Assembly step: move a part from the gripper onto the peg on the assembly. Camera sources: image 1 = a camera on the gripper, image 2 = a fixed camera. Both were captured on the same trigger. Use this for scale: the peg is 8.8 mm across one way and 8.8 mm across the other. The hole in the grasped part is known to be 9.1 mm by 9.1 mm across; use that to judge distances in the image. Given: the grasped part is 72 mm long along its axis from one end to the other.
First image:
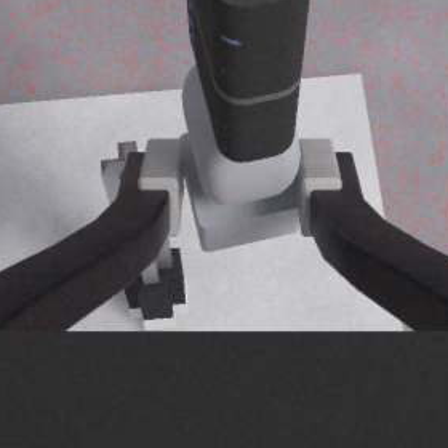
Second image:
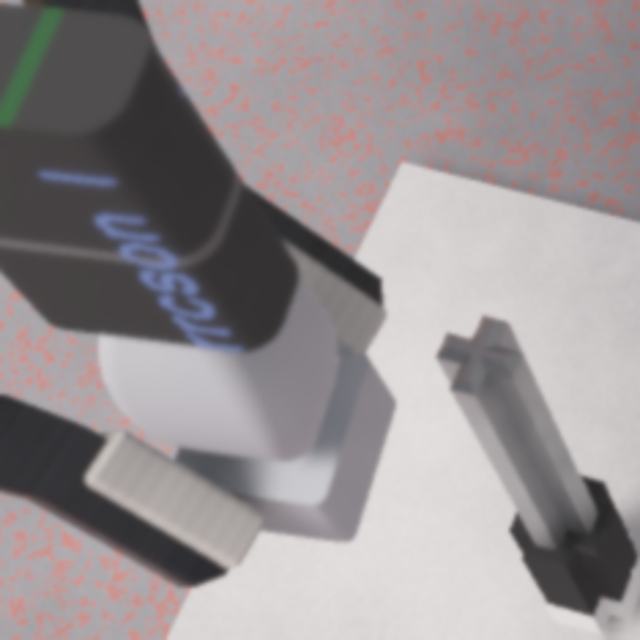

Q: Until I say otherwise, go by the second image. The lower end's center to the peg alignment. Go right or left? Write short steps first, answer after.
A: Lower end at (304, 460), peg at (477, 350)
Gap along the axis ≈ 5.2 mm
Pushed straight on, it lands at (319, 479)
Its miss has a component of 140.0 px left
Scale that way ≈ 9.67 px/mm
Offset = 140.0 / 9.67 = 14.5 mm
=> right
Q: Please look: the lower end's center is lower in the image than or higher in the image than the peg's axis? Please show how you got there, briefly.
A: Lower end at (304, 460), peg at (477, 350)
Gap along the axis ≈ 5.2 mm
Pushed straight on, it lands at (319, 479)
Its miss has a component of 127.2 px down in the image
Scale that way ≈ 9.31 px/mm
Offset = 127.2 / 9.31 = 13.7 mm
=> lower
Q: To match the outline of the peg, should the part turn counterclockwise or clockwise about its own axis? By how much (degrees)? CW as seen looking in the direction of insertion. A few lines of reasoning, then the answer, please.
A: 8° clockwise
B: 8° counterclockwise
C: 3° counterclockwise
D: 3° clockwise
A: Across its lower end, its midline runs from (279, 535) to (328, 387)
Matched to the peg, that would run from (269, 533) to (338, 389)
So it's rolled about 8° counterclockwise
=> A
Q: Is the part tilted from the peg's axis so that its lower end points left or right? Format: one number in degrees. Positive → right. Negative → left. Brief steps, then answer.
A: Lower end at (304, 460)
50 mm back along its center line: (115, 219)
If it were straight, that would be at (119, 220)
The difference has a component of 5.0 px left
At about 12.74 px/mm, that's 5.0 / 12.74 = 0.4 mm
Its tail end leans asin(0.4 / 50) = 0° that way
=> 0
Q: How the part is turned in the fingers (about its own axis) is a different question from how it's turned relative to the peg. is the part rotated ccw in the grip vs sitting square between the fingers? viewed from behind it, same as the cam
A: yes
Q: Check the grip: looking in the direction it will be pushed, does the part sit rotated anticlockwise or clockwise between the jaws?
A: It sits rotated anticlockwise between the jaws.
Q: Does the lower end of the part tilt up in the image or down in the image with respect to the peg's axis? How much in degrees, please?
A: 0°
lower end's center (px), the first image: (240, 197)
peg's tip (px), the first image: (127, 163)
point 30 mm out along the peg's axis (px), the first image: (107, 73)
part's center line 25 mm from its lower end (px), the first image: (240, 127)
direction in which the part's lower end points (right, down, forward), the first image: [0.00, 0.40, 0.91]
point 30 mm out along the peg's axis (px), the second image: (407, 214)
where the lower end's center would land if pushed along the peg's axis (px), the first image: (240, 210)
